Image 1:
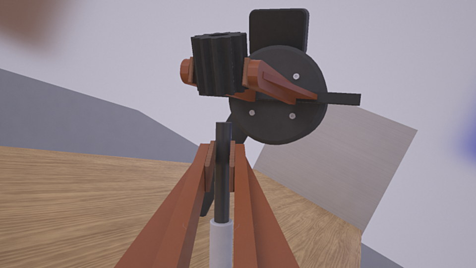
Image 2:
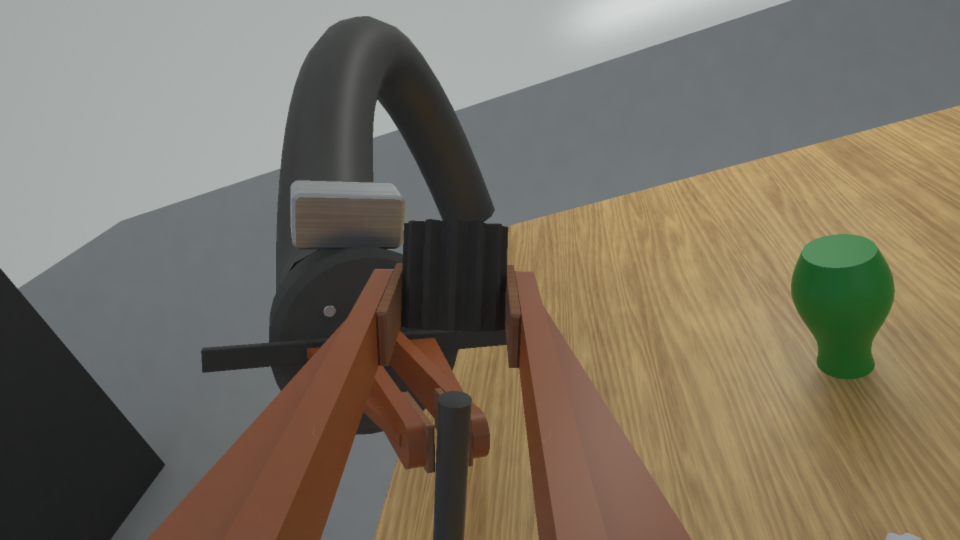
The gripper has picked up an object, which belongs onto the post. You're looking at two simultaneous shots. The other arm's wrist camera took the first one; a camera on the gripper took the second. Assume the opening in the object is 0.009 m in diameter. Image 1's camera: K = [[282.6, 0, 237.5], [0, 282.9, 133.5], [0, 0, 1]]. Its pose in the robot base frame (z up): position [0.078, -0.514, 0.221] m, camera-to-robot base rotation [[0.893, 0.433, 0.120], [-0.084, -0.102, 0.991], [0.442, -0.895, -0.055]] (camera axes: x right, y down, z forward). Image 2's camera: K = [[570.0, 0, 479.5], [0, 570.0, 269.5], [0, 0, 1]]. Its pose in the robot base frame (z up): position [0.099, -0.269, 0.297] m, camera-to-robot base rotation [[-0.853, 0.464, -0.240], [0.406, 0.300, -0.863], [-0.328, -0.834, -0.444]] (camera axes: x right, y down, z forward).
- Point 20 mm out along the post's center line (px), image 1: x=224, y=80
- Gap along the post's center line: 16 mm
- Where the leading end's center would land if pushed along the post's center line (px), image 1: x=222, y=123
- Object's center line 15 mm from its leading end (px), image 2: x=455, y=263

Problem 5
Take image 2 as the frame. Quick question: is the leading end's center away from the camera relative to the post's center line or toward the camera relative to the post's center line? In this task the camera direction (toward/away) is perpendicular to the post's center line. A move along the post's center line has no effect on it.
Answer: Away

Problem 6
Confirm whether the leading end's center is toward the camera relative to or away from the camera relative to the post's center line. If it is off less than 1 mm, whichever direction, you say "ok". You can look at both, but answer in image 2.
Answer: Away
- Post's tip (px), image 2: x=455, y=399
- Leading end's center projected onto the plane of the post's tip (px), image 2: x=450, y=389

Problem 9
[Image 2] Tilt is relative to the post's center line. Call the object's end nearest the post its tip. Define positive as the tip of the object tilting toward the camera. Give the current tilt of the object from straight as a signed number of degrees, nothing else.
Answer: 19

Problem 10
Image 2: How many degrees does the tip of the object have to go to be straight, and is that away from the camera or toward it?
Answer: 19°, away from the camera
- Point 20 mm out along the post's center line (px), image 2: x=458, y=319
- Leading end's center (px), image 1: x=223, y=88
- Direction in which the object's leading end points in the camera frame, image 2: [-0.03, 1.00, -0.04]
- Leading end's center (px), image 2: x=452, y=327
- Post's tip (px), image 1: x=223, y=122
